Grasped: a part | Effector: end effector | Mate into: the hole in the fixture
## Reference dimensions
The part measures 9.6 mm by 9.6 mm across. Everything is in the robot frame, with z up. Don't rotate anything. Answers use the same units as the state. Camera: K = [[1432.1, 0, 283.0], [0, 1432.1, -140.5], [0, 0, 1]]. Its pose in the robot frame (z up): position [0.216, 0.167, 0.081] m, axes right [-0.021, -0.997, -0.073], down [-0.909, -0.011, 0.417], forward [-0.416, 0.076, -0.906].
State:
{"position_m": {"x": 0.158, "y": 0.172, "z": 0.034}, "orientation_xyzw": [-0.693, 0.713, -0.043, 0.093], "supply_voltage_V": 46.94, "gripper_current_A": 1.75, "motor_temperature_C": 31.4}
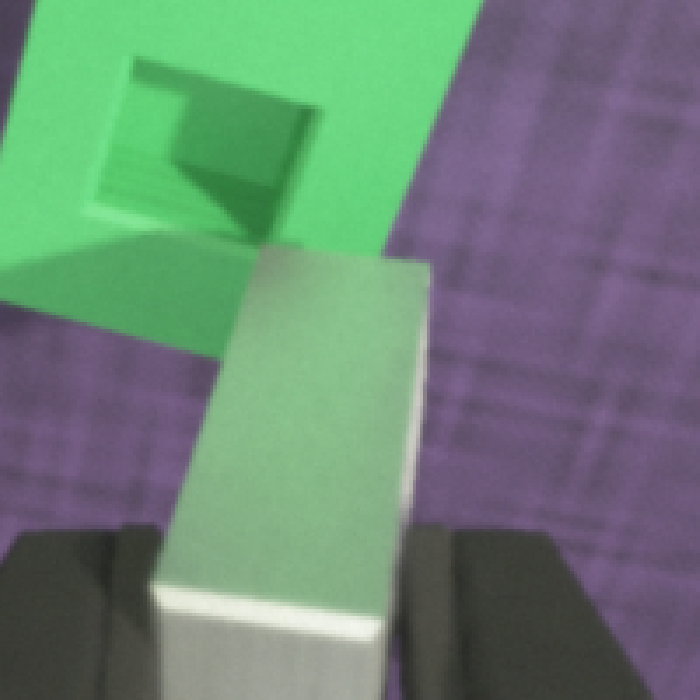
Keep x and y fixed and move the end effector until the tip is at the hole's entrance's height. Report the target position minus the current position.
{"x": 0.000, "y": 0.000, "z": -0.005}

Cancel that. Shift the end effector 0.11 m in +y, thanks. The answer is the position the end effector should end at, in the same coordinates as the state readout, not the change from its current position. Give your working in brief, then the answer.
Now at {"x": 0.158, "y": 0.172, "z": 0.034}
Move by {"x": 0.000, "y": 0.110, "z": 0.000}
x: 0.158 + 0.000 = 0.158
y: 0.172 + 0.110 = 0.282
z: 0.034 + 0.000 = 0.034
Final answer: {"x": 0.158, "y": 0.282, "z": 0.034}
